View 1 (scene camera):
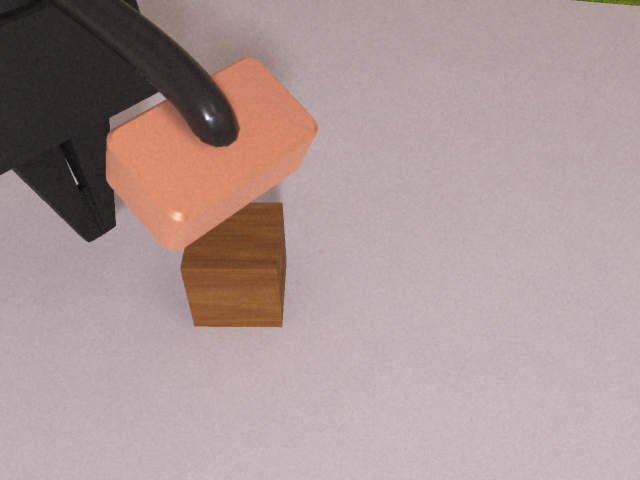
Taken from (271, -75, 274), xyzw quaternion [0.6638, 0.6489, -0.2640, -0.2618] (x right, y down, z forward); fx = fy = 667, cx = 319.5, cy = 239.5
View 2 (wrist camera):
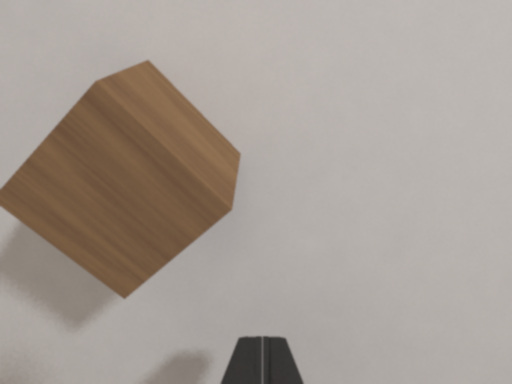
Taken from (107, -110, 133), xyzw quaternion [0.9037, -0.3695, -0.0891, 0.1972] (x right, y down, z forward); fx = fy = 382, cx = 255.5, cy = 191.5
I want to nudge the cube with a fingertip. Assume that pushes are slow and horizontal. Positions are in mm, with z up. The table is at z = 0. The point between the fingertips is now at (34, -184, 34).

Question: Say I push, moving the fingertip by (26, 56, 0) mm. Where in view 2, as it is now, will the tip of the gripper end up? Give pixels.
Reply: (190, 190)

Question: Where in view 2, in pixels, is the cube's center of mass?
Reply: (137, 172)

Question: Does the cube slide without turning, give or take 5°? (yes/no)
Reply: no
